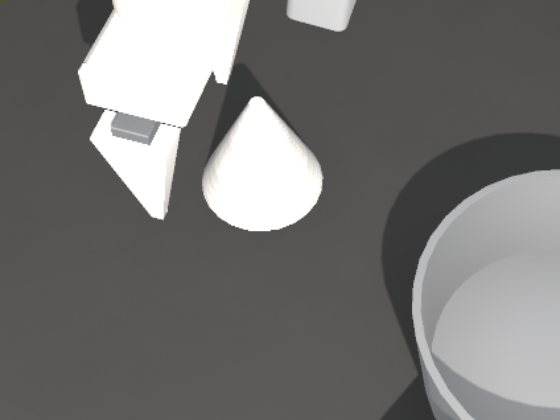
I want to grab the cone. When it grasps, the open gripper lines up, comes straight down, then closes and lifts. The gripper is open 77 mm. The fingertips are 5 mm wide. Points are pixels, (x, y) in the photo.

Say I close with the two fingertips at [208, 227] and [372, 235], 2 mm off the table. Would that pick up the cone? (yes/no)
no
